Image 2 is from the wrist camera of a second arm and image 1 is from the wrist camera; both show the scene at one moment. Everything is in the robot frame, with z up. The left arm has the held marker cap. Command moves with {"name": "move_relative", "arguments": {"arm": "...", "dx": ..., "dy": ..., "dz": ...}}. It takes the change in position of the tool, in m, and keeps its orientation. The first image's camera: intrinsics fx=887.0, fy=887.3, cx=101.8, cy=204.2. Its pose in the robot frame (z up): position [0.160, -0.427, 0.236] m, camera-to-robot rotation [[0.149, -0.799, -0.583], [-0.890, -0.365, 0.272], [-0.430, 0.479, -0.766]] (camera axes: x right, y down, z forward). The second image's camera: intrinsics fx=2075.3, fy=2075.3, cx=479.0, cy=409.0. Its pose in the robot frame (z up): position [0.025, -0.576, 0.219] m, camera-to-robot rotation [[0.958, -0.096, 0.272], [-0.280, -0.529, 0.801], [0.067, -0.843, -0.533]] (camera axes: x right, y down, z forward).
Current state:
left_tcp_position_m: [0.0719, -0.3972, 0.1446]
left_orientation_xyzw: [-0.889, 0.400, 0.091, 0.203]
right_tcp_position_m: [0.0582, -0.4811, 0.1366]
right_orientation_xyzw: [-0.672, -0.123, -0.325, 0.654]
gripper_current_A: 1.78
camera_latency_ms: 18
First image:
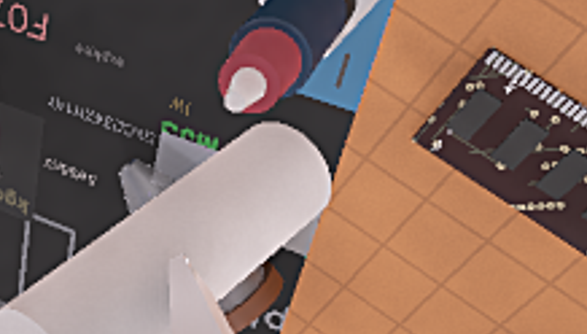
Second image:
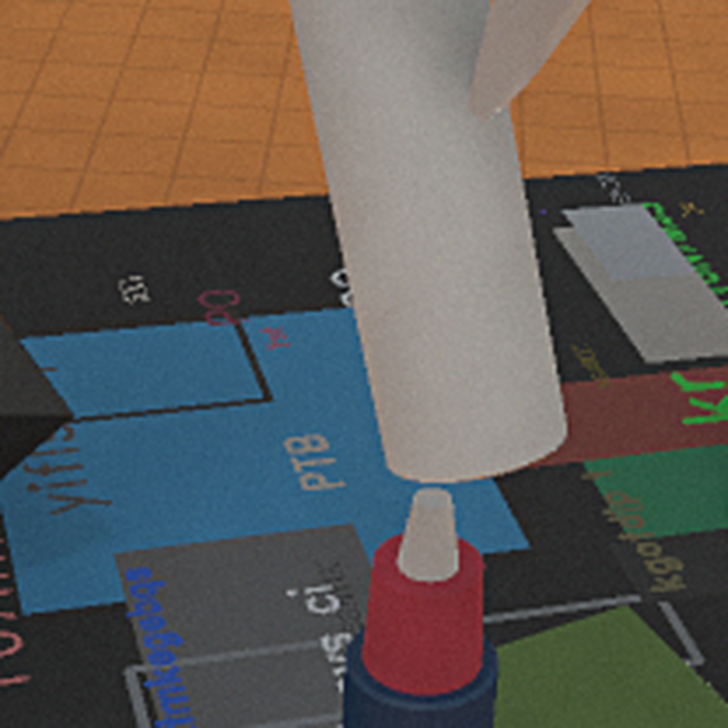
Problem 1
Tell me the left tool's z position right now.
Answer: 0.1446 m
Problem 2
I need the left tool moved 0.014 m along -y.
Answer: {"name": "move_relative", "arguments": {"arm": "left", "dx": 0.0000, "dy": -0.0140, "dz": 0.0000}}
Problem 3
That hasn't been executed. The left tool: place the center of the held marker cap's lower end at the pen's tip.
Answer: {"name": "move_relative", "arguments": {"arm": "left", "dx": 0.0003, "dy": 0.0149, "dz": -0.0164}}
